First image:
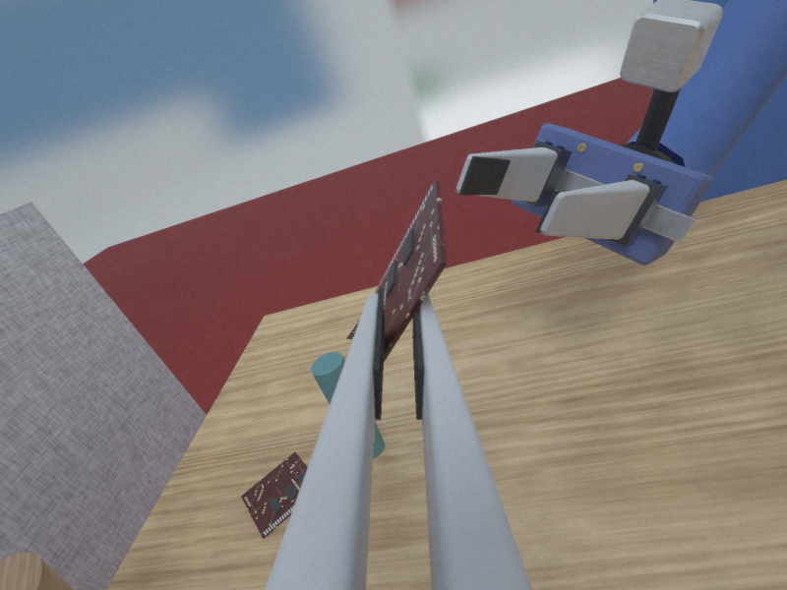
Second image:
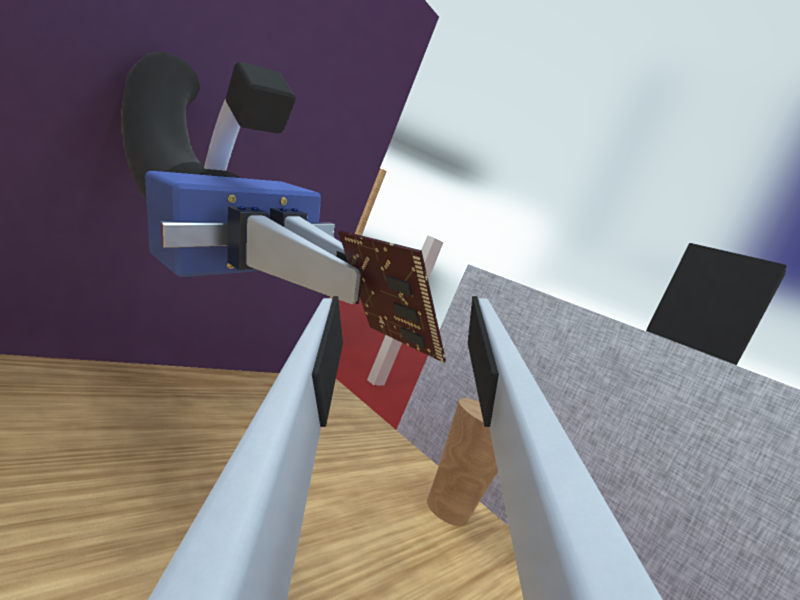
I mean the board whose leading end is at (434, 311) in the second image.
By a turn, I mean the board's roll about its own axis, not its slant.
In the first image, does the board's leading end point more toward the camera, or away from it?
Away
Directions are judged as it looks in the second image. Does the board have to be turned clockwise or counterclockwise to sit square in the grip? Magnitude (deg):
Clockwise, 24.7°
